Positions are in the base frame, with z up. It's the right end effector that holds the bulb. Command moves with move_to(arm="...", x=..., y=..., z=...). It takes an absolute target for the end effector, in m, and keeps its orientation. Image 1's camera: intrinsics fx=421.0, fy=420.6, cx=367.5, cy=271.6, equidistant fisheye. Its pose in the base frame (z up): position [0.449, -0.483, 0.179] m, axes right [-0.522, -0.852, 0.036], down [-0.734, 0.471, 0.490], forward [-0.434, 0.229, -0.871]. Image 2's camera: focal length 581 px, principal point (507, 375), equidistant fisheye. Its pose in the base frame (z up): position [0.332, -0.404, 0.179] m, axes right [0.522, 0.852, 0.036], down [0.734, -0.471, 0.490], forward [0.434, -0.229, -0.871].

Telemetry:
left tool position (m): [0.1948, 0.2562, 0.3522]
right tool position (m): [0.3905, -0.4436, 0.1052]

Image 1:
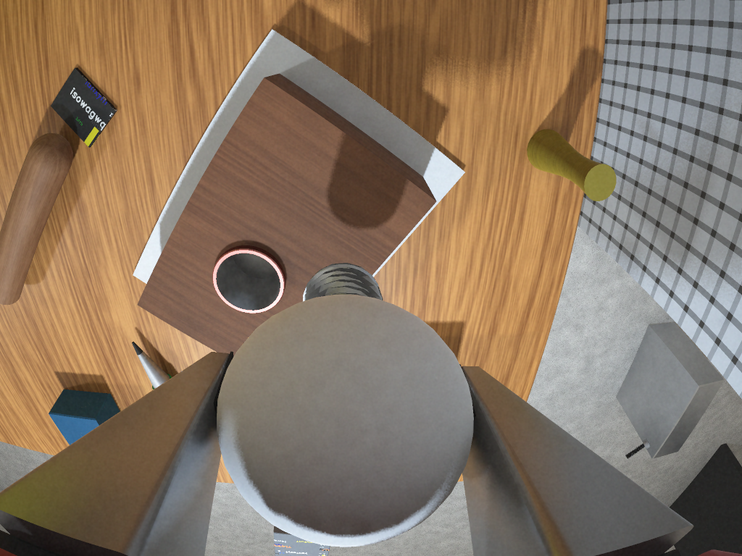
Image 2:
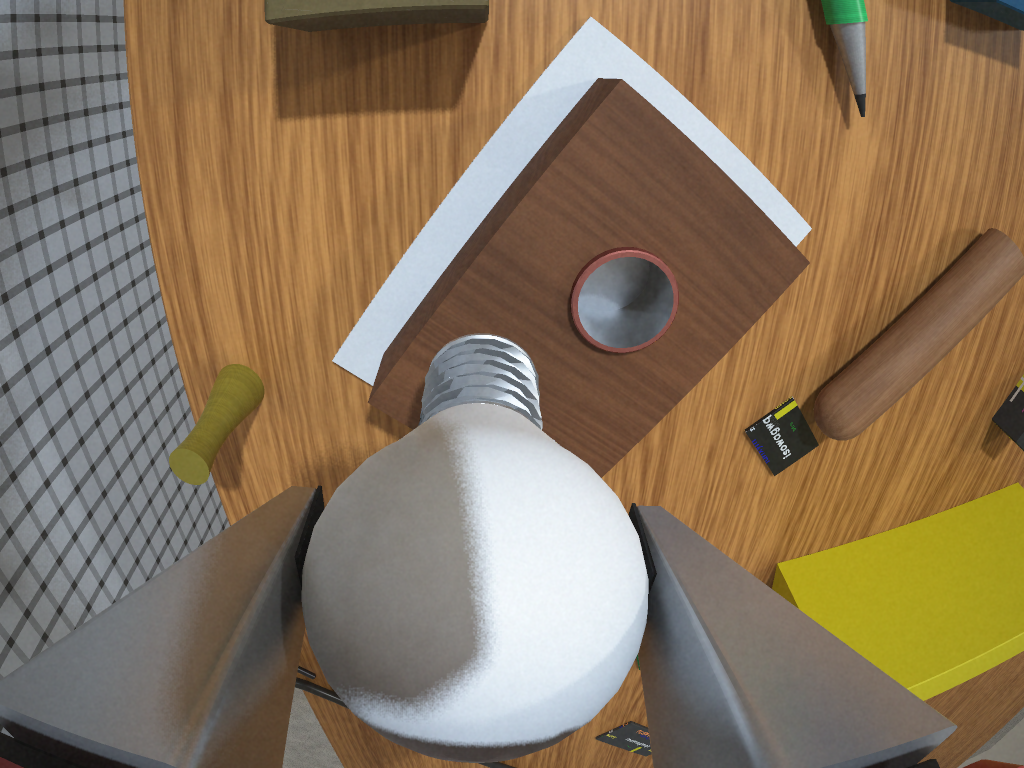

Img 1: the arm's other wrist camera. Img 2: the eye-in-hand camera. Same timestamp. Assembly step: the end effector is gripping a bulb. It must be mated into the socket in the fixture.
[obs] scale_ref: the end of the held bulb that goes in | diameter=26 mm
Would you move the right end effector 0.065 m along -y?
move_to(arm="right", x=0.3905, y=-0.5086, z=0.1052)
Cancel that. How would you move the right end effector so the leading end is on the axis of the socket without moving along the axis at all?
move_to(arm="right", x=0.4036, y=-0.4066, z=0.1052)
